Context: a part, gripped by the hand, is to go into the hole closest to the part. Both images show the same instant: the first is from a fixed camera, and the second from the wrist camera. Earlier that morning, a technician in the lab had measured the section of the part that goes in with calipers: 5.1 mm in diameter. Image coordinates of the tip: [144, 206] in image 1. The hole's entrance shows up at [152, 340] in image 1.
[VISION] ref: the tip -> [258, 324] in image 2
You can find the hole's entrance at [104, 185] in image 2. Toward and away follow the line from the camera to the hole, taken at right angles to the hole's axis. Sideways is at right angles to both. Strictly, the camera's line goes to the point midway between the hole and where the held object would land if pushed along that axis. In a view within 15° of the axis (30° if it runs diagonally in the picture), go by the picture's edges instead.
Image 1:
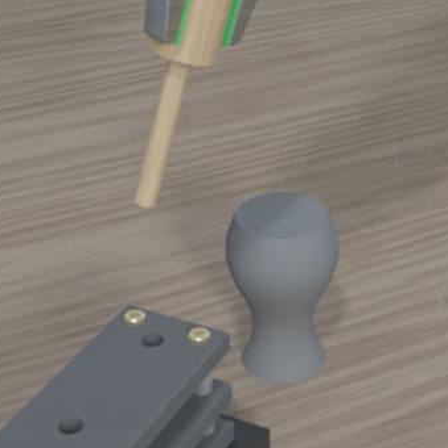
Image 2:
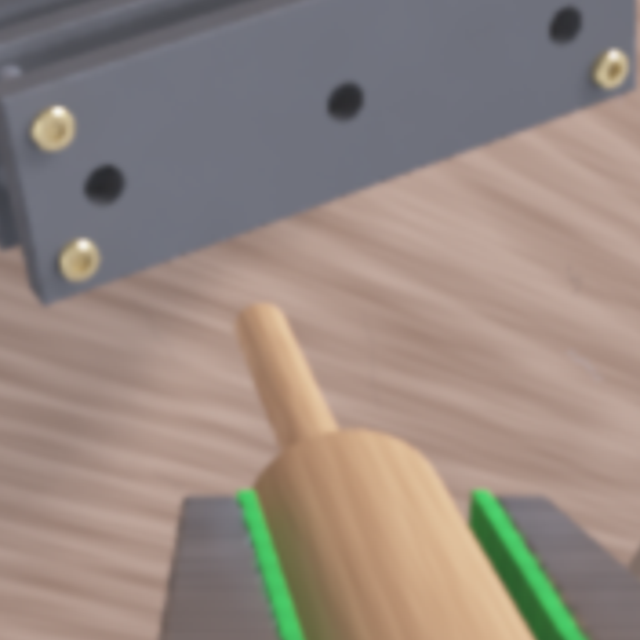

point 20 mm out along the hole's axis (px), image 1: [146, 273]
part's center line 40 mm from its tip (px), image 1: [185, 37]
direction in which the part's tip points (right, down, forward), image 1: [-0.27, 0.91, 0.32]
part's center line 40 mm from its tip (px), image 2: [357, 553]
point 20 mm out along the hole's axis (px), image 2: [174, 254]
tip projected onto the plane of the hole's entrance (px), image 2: [105, 175]
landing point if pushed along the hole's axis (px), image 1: [156, 342]

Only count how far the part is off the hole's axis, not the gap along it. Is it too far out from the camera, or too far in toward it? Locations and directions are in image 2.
Too far in toward the camera, 1 mm.

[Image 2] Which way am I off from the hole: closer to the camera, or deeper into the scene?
Closer to the camera.

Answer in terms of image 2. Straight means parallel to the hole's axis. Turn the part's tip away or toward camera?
toward

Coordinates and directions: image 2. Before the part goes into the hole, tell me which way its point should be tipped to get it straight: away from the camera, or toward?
Toward

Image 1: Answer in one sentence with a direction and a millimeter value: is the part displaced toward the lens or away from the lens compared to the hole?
It is displaced 1 mm toward the lens.

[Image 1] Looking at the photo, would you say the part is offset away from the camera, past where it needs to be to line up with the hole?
No

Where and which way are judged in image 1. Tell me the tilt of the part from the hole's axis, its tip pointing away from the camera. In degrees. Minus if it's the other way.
-9

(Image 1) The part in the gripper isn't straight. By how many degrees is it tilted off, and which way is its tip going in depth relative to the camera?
9°, tip toward the camera
